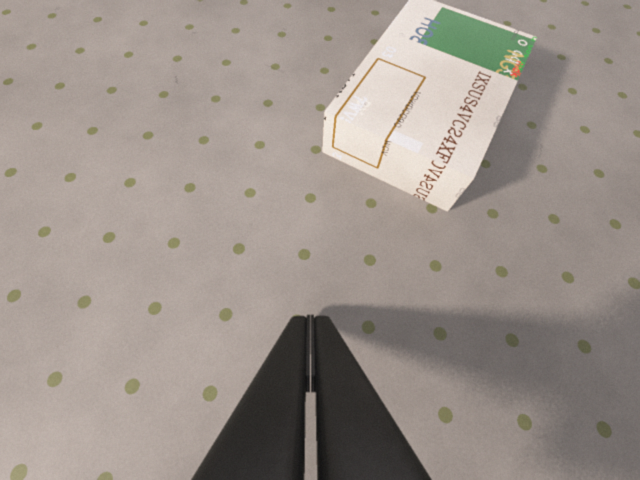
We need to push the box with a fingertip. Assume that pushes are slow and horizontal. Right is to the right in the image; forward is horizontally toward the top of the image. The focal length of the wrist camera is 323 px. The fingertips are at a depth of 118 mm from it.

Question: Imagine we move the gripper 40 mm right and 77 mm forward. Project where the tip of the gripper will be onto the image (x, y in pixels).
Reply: [398, 153]

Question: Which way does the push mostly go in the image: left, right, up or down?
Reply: up

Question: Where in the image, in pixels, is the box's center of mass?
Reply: [429, 94]

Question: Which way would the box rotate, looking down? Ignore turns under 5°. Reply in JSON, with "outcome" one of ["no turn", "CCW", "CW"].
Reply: {"outcome": "no turn"}
